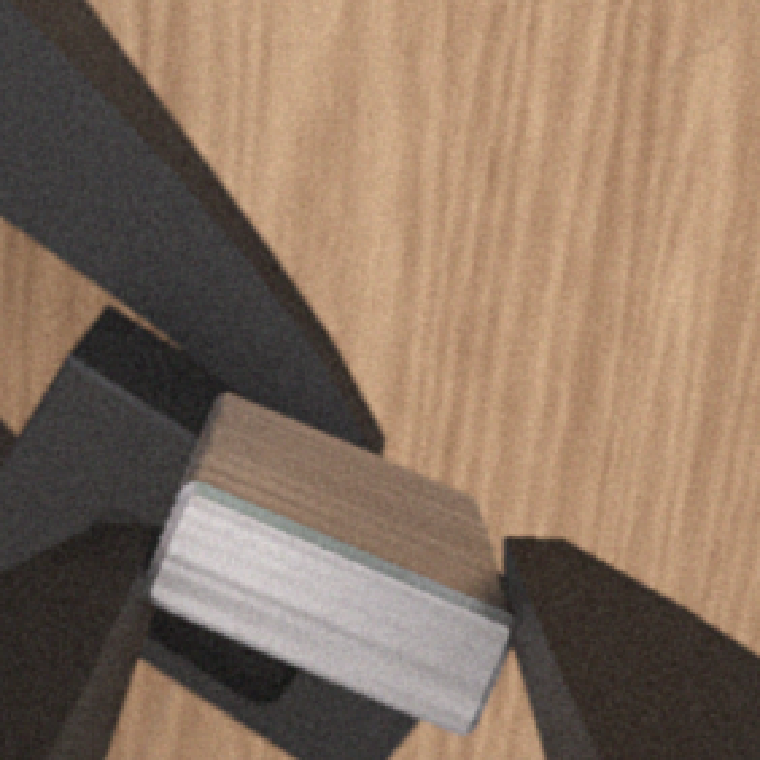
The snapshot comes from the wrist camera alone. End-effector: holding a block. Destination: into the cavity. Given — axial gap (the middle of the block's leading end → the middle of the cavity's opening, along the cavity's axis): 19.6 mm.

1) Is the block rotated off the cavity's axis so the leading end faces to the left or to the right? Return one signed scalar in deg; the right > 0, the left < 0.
-3

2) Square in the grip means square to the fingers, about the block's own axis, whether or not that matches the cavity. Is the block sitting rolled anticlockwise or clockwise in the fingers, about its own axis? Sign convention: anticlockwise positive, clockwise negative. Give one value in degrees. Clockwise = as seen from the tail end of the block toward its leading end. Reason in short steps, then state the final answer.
Across its leading end, its midline runs from [208, 437] to [453, 541]
Square in the fingers, that would run from [198, 485] to [464, 493]
So it's rolled about 22° clockwise
Final answer: -22

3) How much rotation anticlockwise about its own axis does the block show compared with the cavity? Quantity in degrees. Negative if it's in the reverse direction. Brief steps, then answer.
Across its leading end, its midline runs from [208, 437] to [453, 541]
Matched to the cavity, that would run from [219, 417] to [442, 561]
So it's rolled about 10° anticlockwise
Final answer: 10

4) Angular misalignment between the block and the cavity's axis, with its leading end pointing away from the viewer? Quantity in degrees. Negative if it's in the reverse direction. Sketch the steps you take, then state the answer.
If it were straight, the block would be seen about 30° from end-on
It's seen about 18° from end-on
Its tail end leans 30 - 18 = 12° toward the viewer, so its leading end points away from the viewer
Final answer: 12

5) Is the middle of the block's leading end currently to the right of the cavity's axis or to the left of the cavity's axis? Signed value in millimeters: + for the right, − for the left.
11.3

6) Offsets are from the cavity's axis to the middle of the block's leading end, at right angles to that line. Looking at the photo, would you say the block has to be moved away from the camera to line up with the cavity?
Yes

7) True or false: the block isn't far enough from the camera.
True
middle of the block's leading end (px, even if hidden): [330, 489]
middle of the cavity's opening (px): [188, 606]
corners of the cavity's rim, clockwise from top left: [107, 496], [326, 637], [268, 714], [55, 576]
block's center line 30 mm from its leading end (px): [328, 611]
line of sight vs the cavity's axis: 37°
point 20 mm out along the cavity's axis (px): [148, 712]
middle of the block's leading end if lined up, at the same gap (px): [149, 709]
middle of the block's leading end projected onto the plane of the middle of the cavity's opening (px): [349, 406]
